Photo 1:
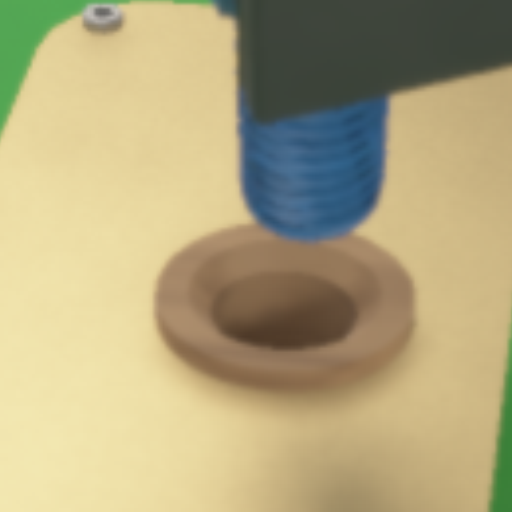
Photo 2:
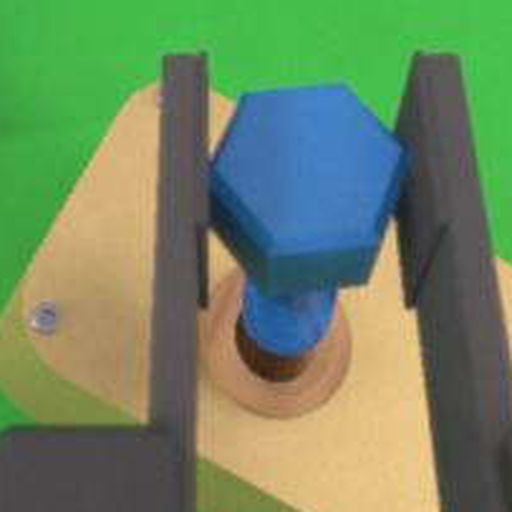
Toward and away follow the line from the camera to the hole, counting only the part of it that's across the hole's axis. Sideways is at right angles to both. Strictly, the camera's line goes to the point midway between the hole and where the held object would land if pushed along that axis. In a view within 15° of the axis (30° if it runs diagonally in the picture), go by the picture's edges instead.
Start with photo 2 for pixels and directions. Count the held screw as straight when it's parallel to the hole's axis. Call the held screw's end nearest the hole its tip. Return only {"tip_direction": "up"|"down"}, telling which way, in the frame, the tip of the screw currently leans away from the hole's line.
{"tip_direction": "down"}

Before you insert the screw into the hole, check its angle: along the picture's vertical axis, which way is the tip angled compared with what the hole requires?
Down

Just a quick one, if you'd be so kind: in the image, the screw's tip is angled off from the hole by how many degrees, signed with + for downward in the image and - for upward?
+16°

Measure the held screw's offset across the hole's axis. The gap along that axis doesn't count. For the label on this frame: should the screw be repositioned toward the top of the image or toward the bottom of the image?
Bottom

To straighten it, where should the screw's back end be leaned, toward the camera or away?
It should be leaned away from the camera.

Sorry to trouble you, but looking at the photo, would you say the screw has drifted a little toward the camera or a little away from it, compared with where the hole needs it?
toward

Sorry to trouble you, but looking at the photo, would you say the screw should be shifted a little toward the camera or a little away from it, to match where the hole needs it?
away

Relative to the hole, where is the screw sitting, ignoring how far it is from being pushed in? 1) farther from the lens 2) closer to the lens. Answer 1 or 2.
2
